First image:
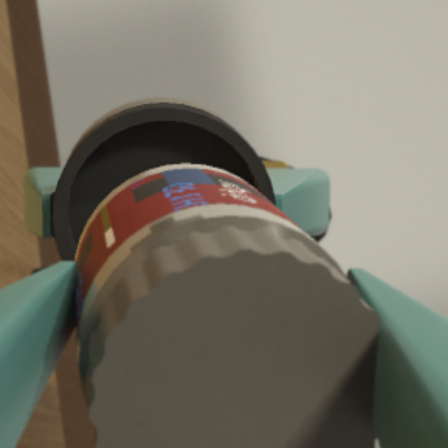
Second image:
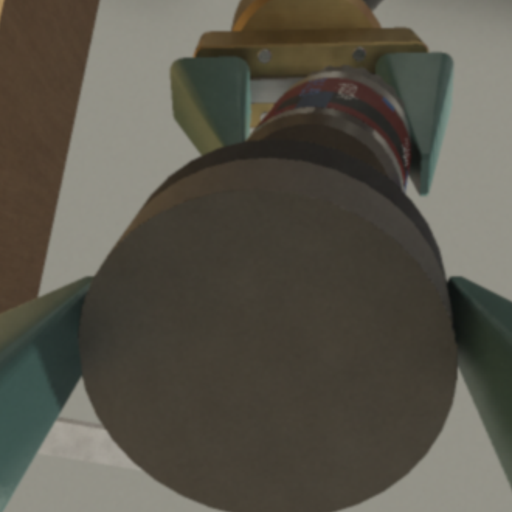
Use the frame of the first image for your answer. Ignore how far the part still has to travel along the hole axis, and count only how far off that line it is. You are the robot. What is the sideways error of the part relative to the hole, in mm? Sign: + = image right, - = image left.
+1 mm

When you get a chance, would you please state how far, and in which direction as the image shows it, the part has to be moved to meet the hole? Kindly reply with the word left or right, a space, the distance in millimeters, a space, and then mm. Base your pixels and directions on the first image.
left 1 mm

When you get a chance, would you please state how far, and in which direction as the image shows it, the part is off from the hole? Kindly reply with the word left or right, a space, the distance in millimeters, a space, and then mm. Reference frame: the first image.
right 1 mm

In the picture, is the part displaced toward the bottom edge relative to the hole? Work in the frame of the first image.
No

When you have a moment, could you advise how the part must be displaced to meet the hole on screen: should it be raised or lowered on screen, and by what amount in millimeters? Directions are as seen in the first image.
Lowered, 2 mm

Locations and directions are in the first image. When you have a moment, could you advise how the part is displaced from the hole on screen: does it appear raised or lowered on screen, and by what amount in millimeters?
Raised, 2 mm

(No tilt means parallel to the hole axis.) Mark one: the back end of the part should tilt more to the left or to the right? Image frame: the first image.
left

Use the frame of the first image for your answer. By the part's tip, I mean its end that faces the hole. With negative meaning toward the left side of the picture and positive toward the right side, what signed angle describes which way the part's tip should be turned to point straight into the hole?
+5°

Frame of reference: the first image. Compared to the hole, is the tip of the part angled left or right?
Left.
